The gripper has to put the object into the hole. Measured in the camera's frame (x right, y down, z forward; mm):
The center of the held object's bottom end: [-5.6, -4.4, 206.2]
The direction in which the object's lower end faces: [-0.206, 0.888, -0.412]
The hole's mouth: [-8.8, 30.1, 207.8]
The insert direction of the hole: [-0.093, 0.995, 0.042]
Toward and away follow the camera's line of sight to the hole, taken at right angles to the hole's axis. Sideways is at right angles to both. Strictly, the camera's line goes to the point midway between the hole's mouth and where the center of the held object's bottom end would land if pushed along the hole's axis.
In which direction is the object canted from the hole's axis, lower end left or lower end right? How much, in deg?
Left, 8 degrees
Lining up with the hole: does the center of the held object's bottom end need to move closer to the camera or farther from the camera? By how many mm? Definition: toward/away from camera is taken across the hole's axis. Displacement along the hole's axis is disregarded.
Farther, 0.1 mm
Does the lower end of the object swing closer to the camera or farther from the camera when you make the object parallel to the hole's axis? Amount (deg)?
Farther, 27 degrees
